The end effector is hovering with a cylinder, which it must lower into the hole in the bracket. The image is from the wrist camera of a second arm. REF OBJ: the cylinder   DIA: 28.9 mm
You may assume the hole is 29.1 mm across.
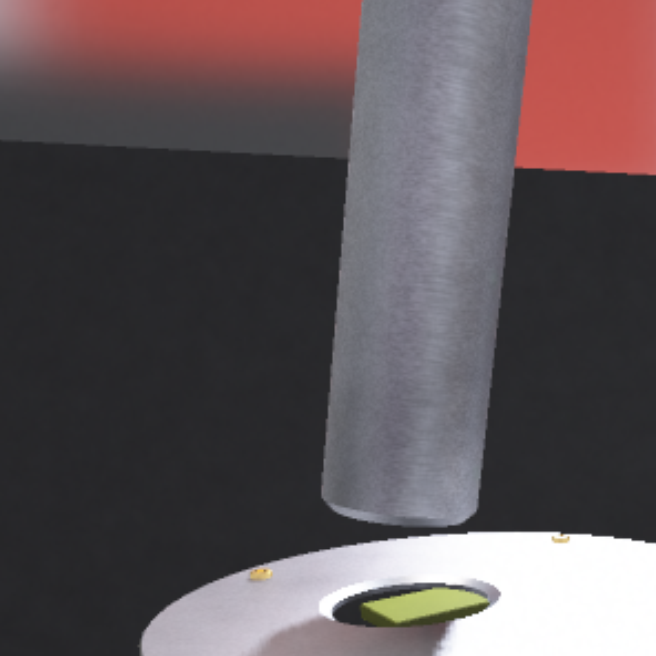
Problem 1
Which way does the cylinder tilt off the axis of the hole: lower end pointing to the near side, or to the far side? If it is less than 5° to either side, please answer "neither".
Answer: neither
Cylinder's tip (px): [399, 512]
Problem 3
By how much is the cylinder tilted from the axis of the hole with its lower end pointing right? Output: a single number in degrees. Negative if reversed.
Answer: -9
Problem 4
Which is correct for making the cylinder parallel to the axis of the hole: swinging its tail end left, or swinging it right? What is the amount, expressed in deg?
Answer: 9° left
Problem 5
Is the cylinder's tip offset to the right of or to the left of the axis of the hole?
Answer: Left
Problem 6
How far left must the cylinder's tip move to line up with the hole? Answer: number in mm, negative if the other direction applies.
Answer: -1.2
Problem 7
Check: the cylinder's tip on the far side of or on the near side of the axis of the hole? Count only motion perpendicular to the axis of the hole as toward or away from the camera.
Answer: Far side
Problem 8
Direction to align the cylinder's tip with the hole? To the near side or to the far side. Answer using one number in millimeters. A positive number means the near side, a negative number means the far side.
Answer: 6.9
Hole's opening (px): [411, 598]
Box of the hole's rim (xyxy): [330, 577, 489, 623]
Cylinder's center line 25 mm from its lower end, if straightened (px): [390, 378]
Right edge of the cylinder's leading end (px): [464, 518]
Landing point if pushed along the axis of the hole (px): [403, 589]
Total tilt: 9°
